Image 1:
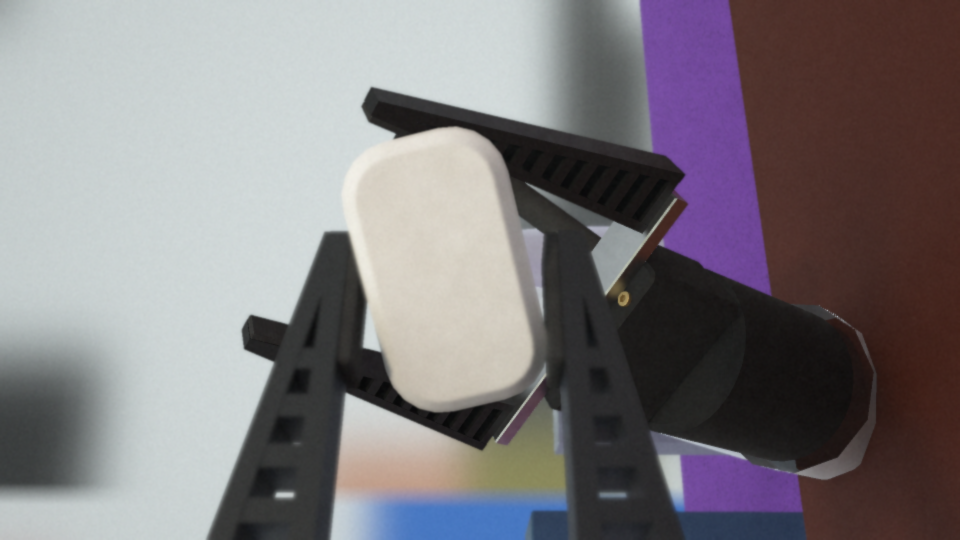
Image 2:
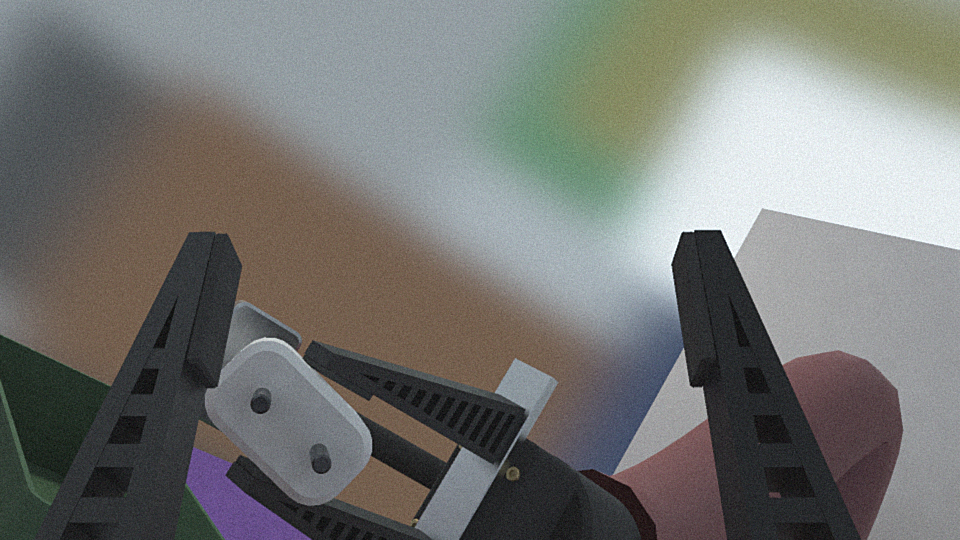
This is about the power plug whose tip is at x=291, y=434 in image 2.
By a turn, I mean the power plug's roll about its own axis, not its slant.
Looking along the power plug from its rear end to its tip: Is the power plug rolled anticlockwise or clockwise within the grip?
Anticlockwise

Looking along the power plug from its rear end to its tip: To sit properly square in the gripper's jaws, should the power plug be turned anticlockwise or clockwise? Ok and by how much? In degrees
13 deg clockwise

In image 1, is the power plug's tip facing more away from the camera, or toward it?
Away

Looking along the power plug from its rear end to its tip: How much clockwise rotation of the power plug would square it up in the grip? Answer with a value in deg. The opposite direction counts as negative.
13

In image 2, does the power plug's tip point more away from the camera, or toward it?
Toward
